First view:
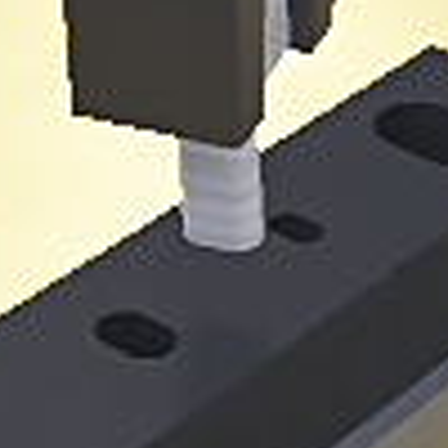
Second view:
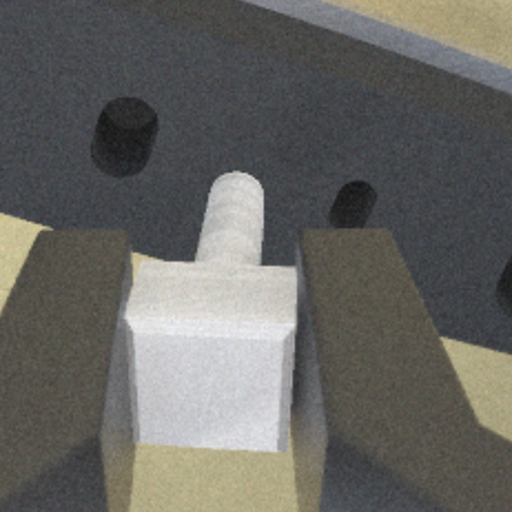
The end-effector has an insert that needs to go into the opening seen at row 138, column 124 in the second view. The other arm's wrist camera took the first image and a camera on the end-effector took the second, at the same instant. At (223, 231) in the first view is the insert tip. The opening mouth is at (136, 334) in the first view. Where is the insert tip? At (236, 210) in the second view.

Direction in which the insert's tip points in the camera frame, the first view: [0.03, 0.79, 0.61]
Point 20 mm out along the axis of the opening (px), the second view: (107, 214)
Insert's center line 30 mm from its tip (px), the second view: (213, 359)
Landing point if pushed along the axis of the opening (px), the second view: (235, 180)
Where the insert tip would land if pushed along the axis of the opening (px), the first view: (223, 284)
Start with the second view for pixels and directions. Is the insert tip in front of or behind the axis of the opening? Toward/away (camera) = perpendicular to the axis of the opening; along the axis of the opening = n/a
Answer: Behind
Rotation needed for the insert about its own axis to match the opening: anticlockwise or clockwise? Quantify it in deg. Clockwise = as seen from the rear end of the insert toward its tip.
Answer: Clockwise, 19 degrees
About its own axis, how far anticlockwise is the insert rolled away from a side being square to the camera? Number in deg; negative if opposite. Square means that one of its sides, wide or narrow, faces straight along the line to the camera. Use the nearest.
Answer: 7
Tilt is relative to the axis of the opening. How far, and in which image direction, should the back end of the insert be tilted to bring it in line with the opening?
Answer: 5° to the right
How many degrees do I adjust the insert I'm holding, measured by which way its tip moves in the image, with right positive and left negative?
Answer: -5°
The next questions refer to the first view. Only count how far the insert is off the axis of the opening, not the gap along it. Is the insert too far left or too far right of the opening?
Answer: right
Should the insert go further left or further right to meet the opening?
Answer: left
